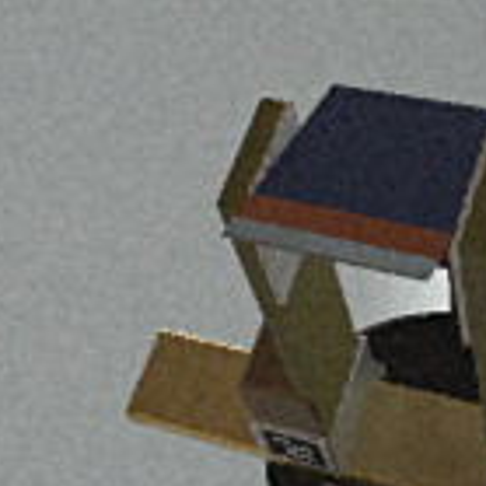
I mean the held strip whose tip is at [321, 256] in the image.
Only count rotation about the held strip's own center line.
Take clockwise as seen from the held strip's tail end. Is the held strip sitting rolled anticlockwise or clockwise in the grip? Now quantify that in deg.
1.9° anticlockwise
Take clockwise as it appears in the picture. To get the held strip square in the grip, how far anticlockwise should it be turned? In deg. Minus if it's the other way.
1.9
